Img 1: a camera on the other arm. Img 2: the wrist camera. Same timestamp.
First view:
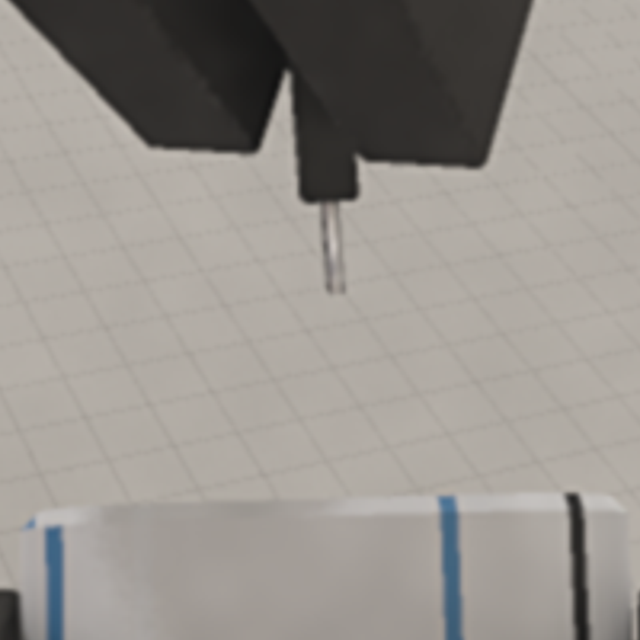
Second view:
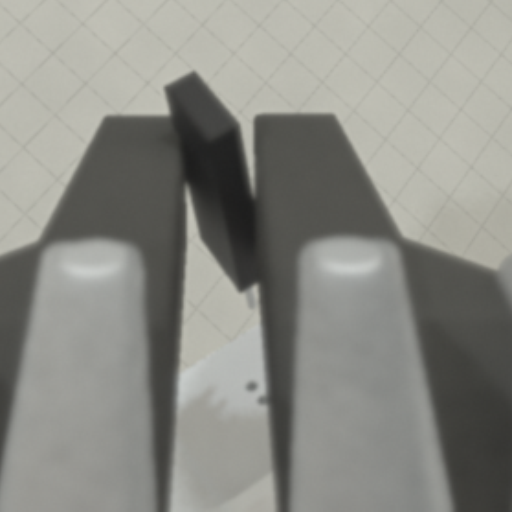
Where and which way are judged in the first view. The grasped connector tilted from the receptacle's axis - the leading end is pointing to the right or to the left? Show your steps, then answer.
Leading end at (335, 292)
10 mm back along its center line: (323, 137)
If it were straight, that would be at (330, 141)
The difference has a component of 7.2 px to the left
At about 15.42 px/mm, that's 7.2 / 15.42 = 0.5 mm
Its rear end leans asin(0.5 / 10) = 3° that way, so its leading end points to the right
Answer: Right

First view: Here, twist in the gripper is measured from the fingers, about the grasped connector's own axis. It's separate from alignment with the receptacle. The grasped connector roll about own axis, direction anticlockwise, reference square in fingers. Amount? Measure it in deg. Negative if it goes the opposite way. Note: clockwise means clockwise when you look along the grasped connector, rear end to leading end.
31

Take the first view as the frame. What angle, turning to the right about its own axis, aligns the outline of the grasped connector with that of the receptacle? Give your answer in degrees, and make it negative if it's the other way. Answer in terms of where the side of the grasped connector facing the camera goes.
3

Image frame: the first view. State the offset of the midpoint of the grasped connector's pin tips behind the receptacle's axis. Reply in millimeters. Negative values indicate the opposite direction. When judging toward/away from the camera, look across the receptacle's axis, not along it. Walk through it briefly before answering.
The first view: leading end at (335, 292), receptacle at (317, 507)
The second view: leading end at (240, 288), receptacle at (262, 399)
Let g be the gap along the axis, d the offset away from the first view's camera, and s the offset to the right in the first view
s ≈ 1.5 mm
In the first view it looks 13.9 mm out along the axis: 1.0 g - 0.06 d = 13.9
In the second view it looks 11.9 mm out along the axis: 0.66 g + 0.72 d + 0.22 s = 11.9
Solving: g = 14.1 mm, d = 3.2 mm
Answer: 3.2

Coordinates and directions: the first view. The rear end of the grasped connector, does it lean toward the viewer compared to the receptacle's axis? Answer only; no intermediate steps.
Yes

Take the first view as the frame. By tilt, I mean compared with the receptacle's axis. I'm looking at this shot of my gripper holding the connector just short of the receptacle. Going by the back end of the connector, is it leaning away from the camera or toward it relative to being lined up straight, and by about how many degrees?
Toward the camera, 13°

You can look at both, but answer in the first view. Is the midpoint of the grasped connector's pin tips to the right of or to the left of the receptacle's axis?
Right

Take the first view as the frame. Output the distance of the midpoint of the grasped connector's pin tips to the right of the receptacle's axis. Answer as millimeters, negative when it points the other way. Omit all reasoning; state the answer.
1.5
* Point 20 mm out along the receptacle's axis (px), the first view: (308, 193)
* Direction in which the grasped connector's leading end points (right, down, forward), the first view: [0.07, 0.99, 0.10]
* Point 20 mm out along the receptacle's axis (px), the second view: (230, 272)
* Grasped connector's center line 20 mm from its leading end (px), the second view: (216, 178)
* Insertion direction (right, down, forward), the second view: [0.19, 0.86, 0.47]
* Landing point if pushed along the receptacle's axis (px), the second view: (261, 375)
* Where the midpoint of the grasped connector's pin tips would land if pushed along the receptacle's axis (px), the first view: (342, 509)

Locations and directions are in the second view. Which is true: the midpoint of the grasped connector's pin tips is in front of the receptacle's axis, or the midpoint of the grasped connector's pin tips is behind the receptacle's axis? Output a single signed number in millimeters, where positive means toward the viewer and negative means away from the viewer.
-3.5

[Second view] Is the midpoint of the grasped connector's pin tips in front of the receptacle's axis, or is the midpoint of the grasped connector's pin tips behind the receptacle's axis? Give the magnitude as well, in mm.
3.5 mm behind

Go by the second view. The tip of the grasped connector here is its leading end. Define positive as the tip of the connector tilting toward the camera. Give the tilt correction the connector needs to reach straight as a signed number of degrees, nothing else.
13

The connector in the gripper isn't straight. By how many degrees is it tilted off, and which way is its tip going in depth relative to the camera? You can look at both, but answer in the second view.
13°, tip away from the camera
